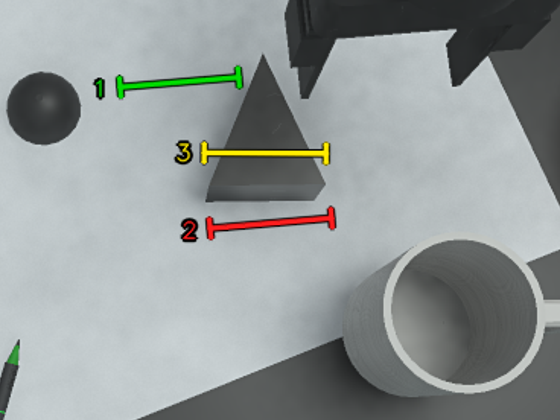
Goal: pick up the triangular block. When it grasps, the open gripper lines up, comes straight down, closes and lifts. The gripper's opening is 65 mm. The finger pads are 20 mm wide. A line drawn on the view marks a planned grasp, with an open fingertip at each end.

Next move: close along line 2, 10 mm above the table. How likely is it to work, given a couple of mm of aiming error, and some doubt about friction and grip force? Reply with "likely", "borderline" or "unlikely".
unlikely
